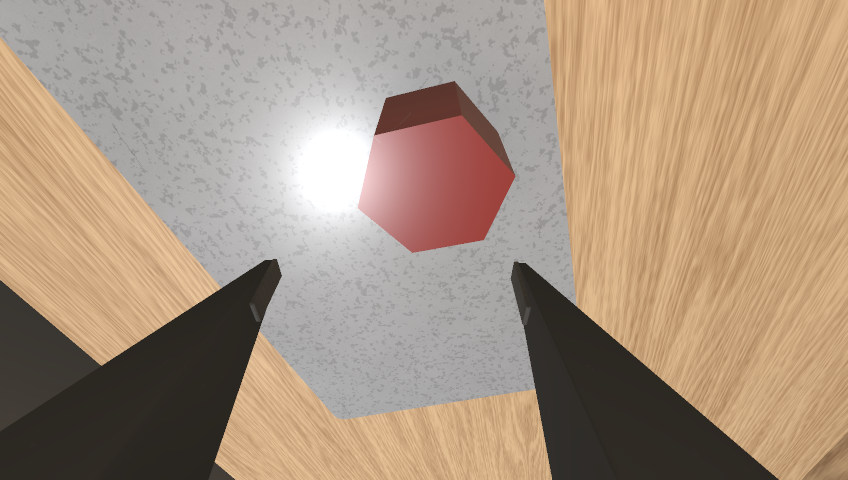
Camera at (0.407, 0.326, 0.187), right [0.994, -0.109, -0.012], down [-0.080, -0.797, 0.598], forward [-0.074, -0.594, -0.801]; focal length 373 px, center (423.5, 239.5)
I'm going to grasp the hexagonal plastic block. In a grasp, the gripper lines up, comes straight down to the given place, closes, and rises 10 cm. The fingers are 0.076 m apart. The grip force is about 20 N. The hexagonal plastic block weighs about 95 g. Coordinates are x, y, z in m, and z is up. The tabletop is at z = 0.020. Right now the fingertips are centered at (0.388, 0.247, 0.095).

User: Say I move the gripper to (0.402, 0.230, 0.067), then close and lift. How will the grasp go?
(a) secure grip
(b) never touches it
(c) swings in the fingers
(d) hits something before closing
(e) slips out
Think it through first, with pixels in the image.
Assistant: Open fingertips: (346, 250) and (532, 252)
Their height above the table: 0.047 m
Way in: clear.
Between the pads: nothing. They close 0.003 m short of it.
Answer: b

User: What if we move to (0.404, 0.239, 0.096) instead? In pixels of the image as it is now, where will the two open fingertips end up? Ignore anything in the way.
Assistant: (332, 282) and (559, 285)

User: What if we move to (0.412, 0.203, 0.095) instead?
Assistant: (374, 346) and (569, 348)
